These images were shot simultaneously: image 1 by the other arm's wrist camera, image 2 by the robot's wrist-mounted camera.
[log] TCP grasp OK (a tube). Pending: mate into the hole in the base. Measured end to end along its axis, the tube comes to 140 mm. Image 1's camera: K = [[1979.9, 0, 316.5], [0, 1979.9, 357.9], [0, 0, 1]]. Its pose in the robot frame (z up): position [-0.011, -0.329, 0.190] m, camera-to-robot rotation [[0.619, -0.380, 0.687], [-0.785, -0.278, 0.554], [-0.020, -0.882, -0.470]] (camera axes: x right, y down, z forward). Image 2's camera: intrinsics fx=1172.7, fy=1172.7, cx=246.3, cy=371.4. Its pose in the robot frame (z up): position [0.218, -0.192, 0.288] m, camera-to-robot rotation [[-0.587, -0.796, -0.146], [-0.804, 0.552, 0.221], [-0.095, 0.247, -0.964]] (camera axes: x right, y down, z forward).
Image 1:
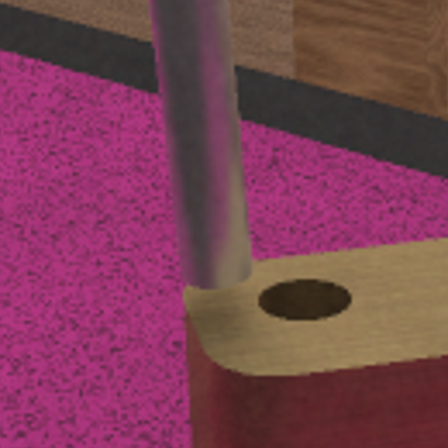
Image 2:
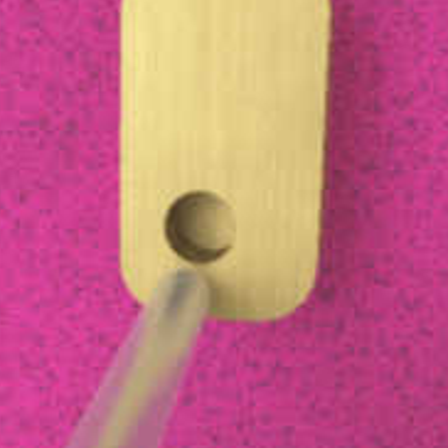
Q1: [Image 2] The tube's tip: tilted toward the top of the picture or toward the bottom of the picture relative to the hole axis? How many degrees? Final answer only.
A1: Up, 3°

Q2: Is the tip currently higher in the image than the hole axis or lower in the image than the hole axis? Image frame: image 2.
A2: Lower

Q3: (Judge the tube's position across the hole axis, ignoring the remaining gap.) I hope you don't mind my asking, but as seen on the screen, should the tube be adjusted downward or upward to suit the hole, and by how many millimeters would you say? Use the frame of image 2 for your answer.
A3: Upward, 13.6 mm

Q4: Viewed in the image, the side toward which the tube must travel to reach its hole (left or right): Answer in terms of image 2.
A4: Right

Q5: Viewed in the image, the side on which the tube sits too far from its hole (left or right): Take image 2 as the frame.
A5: Left
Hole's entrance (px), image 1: (304, 299)
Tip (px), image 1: (217, 271)
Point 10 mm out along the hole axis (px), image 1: (303, 243)
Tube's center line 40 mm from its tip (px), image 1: (192, 37)
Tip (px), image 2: (182, 297)
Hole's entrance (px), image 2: (199, 227)
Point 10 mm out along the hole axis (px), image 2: (193, 234)
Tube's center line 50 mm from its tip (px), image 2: (148, 371)
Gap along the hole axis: 5.6 mm
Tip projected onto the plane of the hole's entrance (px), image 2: (185, 292)
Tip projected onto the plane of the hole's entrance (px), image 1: (218, 303)

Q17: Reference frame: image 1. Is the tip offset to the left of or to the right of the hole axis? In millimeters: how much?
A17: Left, 14.0 mm
